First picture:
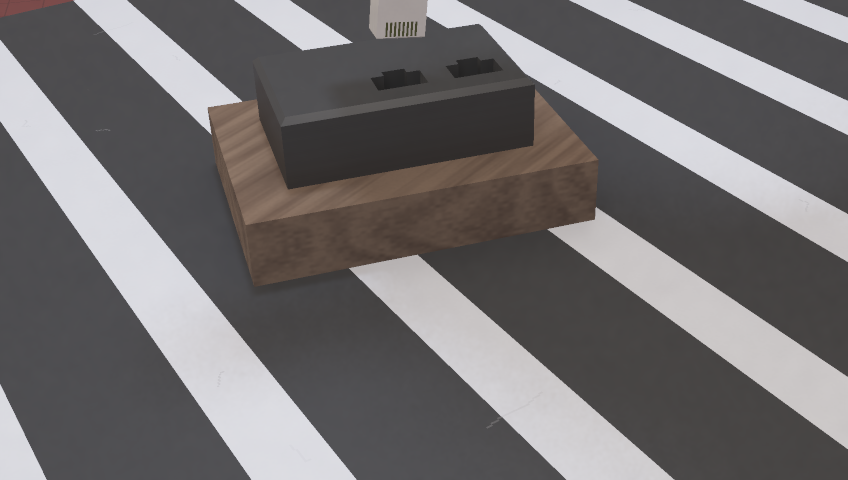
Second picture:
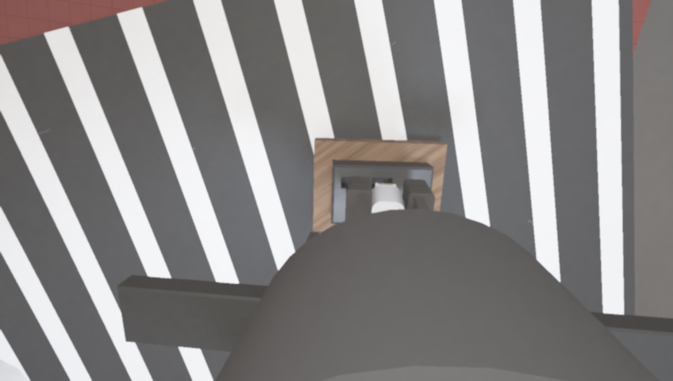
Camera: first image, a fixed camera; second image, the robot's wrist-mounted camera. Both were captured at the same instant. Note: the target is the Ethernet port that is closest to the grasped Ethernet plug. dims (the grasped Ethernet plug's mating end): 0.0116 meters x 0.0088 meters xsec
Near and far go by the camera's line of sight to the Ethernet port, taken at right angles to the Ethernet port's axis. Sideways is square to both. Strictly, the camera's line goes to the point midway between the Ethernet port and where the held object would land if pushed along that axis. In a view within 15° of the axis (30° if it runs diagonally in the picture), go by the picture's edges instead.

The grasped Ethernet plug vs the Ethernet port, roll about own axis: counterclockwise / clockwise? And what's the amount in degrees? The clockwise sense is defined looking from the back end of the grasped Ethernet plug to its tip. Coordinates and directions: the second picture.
0 deg
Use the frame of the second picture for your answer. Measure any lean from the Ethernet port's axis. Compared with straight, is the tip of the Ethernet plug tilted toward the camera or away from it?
The tip is tilted 3° away from the camera.
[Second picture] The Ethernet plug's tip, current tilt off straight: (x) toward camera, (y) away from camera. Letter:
y
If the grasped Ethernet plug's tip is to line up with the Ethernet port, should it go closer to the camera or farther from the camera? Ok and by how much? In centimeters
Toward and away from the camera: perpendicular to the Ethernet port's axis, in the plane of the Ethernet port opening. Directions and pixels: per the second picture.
closer, 0.01 cm
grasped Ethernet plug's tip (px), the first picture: (396, 33)
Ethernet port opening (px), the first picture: (399, 80)
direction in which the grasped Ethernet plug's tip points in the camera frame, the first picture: [-0.08, 0.85, 0.52]
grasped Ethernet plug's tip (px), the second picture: (385, 189)
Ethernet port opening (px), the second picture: (382, 183)
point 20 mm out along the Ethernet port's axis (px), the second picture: (387, 192)
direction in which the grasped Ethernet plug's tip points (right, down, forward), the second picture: [0.10, -0.26, 0.96]
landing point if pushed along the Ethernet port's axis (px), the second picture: (382, 184)
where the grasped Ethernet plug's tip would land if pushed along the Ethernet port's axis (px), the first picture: (399, 80)
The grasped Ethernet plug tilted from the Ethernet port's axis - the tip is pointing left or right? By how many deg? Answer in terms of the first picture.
left, 6 deg
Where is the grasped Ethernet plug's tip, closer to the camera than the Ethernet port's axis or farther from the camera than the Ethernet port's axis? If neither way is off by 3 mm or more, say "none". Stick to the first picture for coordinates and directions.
none
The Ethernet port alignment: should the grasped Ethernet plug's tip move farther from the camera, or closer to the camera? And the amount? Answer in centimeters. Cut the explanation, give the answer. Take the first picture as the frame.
closer, 0.01 cm
